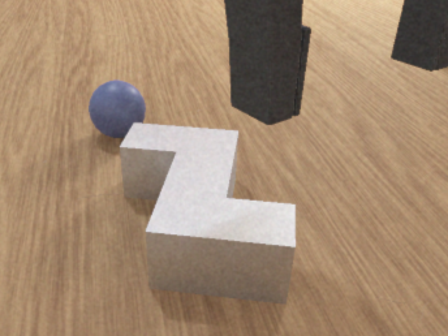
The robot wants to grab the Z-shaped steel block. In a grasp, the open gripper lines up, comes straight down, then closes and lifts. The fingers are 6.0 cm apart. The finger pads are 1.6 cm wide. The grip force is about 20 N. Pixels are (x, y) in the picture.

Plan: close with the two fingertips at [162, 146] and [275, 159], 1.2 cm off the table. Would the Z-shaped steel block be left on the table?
Yes.
